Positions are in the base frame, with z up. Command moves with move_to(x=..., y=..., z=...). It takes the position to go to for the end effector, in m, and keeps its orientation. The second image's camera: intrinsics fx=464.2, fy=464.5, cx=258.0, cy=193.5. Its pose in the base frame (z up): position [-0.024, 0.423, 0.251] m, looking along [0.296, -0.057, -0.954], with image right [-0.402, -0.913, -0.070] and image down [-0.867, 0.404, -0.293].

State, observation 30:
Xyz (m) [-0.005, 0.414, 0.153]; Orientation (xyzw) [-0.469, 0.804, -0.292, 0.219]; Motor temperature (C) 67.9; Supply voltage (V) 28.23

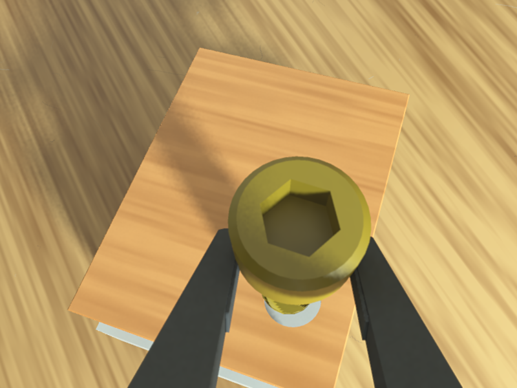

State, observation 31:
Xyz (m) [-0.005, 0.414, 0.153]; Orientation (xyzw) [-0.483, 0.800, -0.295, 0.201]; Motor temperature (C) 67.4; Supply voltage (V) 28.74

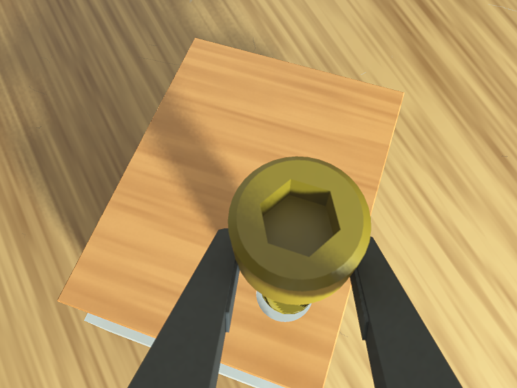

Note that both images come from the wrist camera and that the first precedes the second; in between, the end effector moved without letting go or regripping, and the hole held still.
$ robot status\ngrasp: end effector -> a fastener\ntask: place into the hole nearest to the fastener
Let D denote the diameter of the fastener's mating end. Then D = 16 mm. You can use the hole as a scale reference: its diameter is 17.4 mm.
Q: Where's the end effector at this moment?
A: [-0.005, 0.414, 0.153]

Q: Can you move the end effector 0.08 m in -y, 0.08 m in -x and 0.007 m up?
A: move_to(x=-0.085, y=0.334, z=0.160)

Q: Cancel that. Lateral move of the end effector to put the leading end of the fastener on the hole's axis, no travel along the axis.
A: move_to(x=-0.004, y=0.414, z=0.153)
